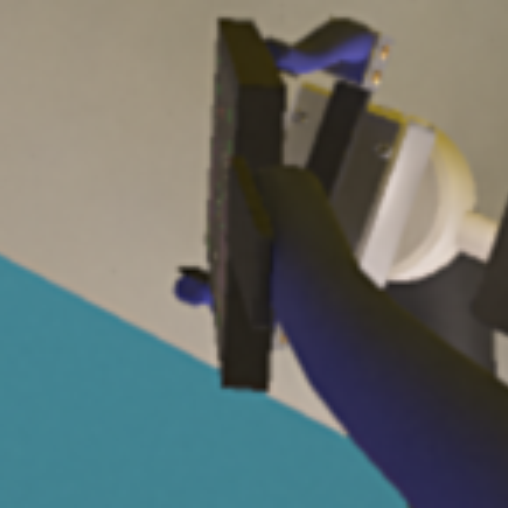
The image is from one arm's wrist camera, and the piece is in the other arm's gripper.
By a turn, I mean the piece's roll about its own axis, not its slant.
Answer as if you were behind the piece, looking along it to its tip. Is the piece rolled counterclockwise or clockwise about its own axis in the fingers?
clockwise
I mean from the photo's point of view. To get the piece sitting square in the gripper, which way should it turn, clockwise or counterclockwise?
clockwise
